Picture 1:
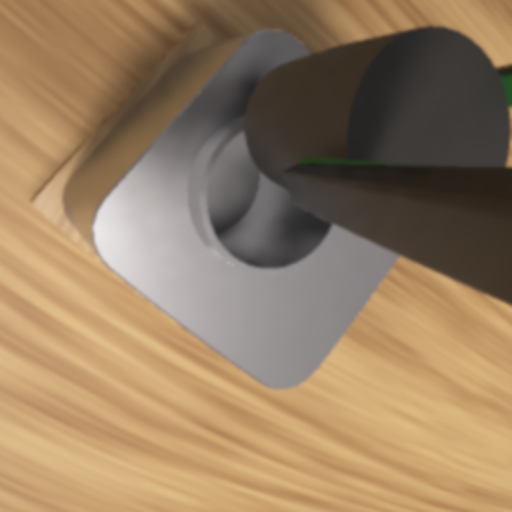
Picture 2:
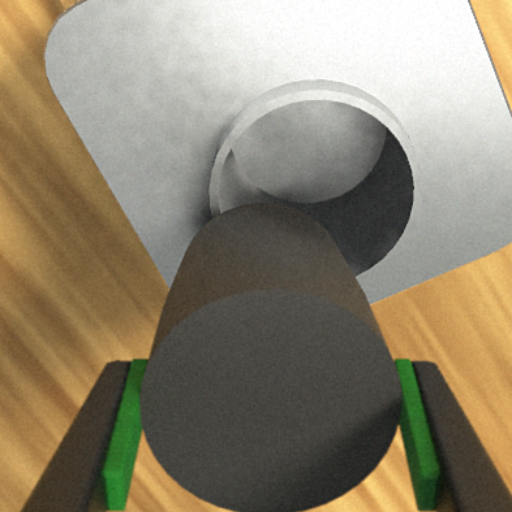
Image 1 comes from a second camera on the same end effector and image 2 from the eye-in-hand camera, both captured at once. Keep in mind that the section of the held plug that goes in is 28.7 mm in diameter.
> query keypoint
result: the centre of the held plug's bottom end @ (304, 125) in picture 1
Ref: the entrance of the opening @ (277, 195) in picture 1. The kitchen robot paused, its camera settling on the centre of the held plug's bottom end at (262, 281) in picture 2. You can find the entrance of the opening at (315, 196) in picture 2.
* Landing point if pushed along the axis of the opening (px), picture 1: (292, 124)
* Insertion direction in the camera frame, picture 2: [0.00, -0.45, 0.89]
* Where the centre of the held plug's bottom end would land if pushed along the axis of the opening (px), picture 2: (262, 267)
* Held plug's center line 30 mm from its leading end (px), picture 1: (403, 133)
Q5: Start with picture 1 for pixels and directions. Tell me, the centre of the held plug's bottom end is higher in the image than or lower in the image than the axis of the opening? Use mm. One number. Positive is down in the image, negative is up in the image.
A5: -14.2
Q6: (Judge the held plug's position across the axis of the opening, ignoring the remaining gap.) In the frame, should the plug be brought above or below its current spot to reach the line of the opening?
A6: Below
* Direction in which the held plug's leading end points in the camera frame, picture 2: [-0.03, -0.42, 0.91]
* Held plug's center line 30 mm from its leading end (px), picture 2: (269, 376)
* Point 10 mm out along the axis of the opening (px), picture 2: (318, 220)
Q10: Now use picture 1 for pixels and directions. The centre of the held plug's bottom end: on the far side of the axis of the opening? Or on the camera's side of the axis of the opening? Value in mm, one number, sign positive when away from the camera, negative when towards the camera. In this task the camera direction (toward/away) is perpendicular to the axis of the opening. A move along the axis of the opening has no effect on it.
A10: 1.2
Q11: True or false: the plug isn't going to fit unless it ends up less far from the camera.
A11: True
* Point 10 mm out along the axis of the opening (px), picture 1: (303, 201)
